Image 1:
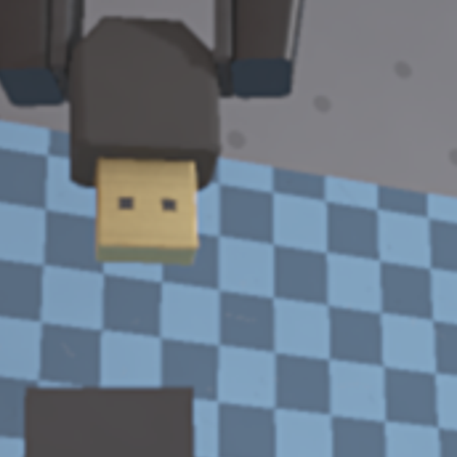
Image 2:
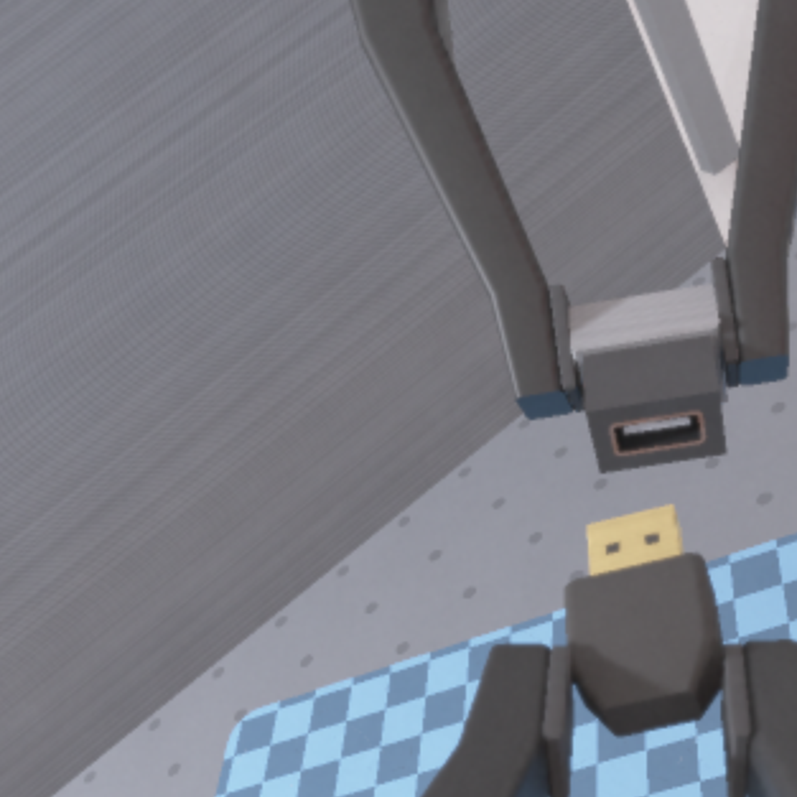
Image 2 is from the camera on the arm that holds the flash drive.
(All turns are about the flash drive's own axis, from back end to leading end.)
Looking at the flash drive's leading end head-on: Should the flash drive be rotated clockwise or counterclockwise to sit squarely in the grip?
Counterclockwise

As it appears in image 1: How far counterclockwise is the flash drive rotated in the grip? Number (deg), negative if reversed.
-13.5
